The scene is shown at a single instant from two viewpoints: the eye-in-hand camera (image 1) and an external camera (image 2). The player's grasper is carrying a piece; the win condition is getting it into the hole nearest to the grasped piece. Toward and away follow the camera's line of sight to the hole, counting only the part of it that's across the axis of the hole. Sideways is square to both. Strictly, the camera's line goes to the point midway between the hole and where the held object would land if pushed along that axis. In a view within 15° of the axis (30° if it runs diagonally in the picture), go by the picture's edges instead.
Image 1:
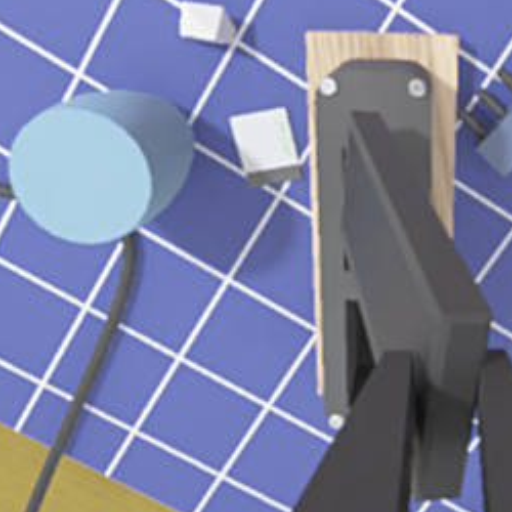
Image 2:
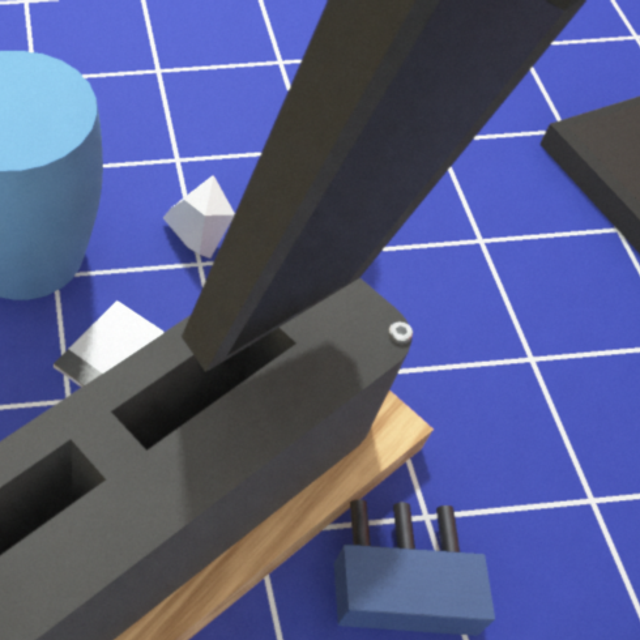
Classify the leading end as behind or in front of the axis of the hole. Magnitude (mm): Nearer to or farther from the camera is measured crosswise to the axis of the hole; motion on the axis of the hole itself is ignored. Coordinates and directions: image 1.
In front, 17.5 mm
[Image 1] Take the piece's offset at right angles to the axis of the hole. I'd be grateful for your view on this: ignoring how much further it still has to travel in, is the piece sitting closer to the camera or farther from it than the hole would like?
closer
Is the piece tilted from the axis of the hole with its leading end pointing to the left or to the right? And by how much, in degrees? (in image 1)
Left, 15°
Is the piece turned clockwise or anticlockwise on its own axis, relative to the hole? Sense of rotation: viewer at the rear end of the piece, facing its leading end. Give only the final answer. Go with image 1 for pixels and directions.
Clockwise
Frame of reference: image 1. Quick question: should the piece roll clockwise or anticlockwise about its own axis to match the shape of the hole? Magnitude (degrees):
Anticlockwise, 5°
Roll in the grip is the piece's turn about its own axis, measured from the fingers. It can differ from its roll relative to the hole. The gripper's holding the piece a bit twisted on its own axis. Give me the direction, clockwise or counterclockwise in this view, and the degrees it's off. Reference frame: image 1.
Clockwise, 8°
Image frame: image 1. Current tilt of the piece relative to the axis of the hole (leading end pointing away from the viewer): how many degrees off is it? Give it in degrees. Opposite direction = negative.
-2
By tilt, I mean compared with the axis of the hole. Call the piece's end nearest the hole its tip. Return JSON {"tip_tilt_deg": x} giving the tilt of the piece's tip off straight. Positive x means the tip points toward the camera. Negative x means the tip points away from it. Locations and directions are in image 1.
{"tip_tilt_deg": 2}
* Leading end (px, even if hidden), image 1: (358, 172)
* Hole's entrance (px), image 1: (360, 211)
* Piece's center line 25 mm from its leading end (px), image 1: (369, 200)
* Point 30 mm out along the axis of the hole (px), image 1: (351, 237)
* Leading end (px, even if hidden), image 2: (270, 309)
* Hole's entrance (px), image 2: (205, 376)
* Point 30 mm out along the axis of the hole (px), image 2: (219, 303)
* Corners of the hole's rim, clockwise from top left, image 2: (110, 411), (259, 309), (296, 343), (146, 450)
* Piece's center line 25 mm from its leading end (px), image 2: (297, 267)
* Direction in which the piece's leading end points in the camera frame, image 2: [-0.06, 0.32, 0.95]
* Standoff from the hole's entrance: 13.2 mm
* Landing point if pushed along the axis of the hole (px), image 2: (262, 340)
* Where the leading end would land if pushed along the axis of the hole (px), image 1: (362, 163)
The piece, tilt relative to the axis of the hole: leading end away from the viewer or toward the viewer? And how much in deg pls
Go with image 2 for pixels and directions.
Away, 14°
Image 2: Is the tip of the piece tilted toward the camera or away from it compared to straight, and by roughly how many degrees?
Away from the camera, 14°
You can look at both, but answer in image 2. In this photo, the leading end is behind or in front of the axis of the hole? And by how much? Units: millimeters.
Behind, 14.3 mm
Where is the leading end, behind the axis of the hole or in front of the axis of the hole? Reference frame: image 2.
Behind
